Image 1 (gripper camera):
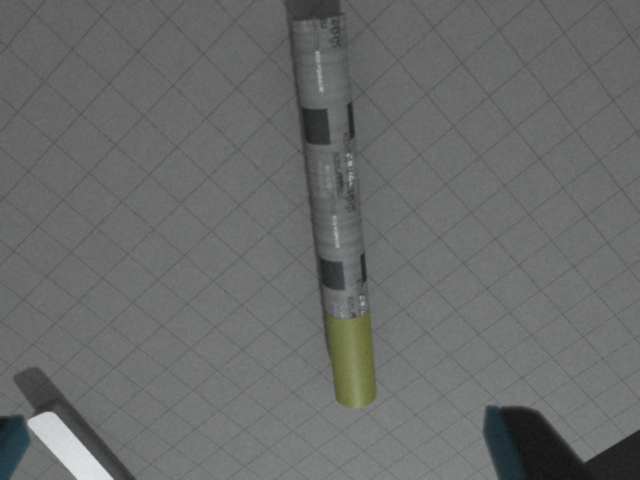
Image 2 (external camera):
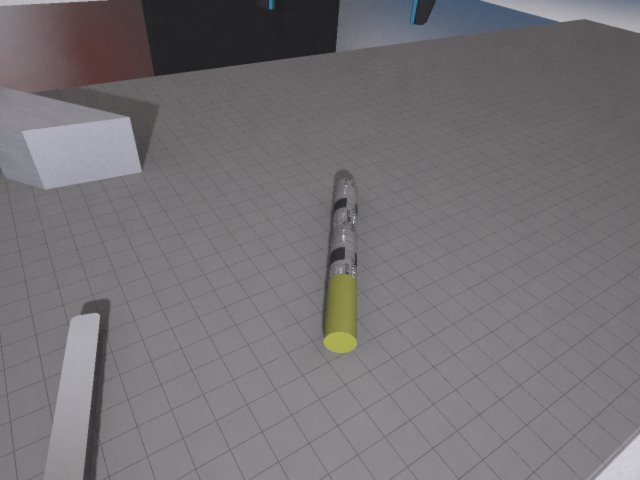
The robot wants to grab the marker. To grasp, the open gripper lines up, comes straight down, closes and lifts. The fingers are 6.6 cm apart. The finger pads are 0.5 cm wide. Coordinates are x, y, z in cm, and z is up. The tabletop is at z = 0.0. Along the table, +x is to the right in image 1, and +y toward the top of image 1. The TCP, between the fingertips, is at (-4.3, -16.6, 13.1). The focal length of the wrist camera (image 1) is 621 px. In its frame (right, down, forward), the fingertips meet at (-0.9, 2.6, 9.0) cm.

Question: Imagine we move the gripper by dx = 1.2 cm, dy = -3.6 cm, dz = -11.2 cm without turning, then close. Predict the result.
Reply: The fingers miss it, and close on air.

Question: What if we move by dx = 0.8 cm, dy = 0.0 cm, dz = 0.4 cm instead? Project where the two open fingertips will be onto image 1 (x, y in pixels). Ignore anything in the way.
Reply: (72, 445) and (544, 436)

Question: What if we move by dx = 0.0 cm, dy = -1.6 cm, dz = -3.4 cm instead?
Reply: (112, 370) and (434, 364)

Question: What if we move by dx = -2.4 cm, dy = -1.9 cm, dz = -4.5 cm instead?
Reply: (19, 351) and (315, 345)
